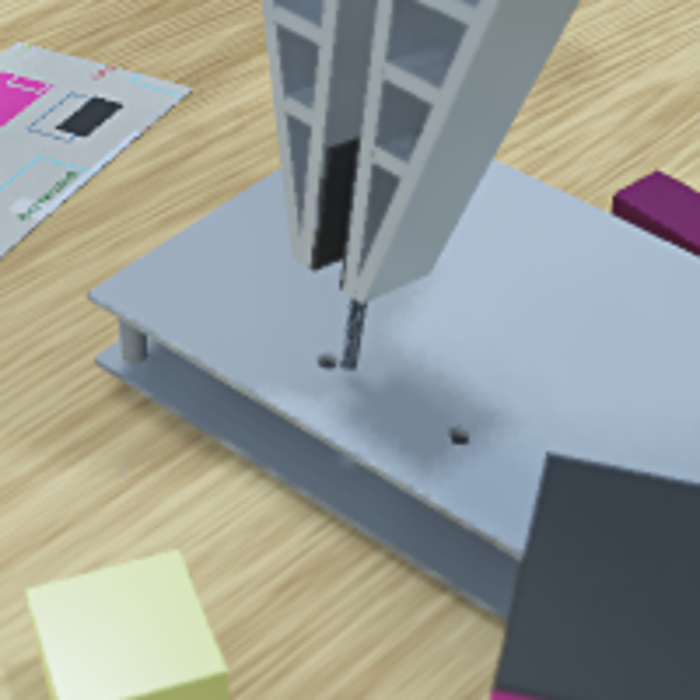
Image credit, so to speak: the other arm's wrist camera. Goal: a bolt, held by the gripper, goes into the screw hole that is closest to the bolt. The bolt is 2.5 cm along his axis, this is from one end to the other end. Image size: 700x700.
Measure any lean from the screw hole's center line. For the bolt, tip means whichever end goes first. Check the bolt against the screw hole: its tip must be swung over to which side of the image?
Right

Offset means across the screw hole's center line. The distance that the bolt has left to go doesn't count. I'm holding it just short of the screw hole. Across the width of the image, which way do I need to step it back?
To the left.

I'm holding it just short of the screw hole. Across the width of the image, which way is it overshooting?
To the right.

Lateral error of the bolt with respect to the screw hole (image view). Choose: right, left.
Right

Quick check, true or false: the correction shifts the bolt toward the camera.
False
